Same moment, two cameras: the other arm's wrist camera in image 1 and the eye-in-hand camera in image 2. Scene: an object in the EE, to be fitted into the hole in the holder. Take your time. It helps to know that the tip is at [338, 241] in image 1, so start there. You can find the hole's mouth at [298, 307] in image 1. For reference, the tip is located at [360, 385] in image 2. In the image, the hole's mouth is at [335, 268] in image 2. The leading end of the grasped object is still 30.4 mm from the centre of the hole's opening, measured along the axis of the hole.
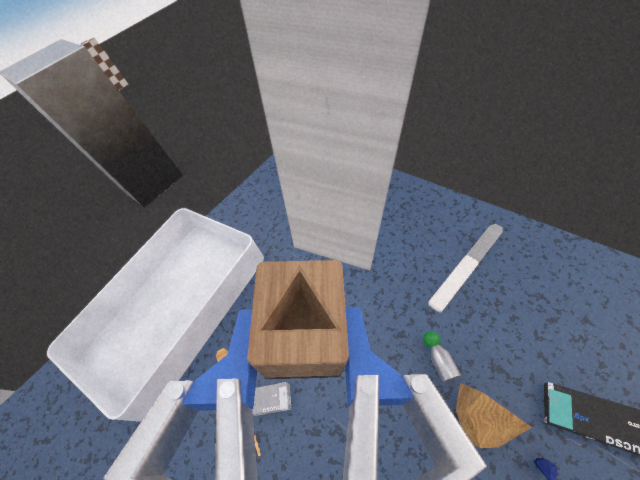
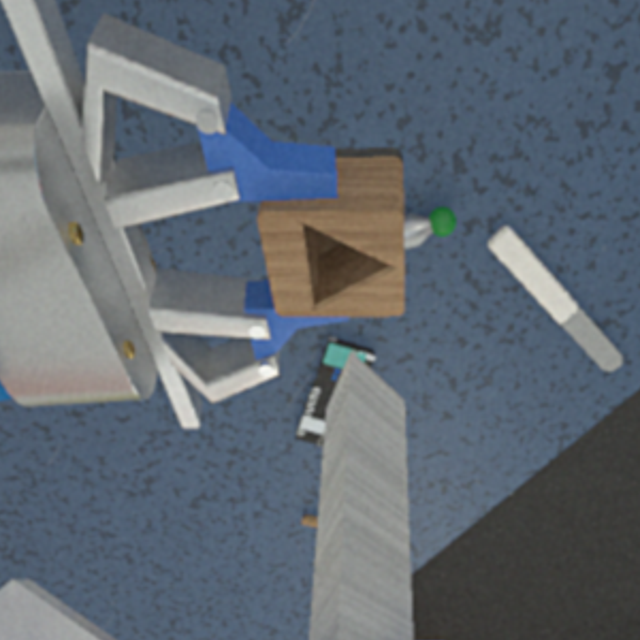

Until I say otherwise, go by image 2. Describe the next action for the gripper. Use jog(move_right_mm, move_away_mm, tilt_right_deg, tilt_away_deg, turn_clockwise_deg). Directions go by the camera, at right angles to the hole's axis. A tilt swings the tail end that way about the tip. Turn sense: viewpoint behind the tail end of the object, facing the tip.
jog(-8.0, -11.1, 0, 2, -22)
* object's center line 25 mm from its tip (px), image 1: [339, 171]
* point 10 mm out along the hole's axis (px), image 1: [296, 296]
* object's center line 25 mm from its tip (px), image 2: [358, 462]
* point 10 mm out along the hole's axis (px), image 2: [333, 292]
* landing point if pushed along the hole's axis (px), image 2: [363, 306]
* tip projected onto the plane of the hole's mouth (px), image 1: [333, 288]
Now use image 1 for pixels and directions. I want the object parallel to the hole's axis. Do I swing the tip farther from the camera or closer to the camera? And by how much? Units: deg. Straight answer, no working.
1° farther
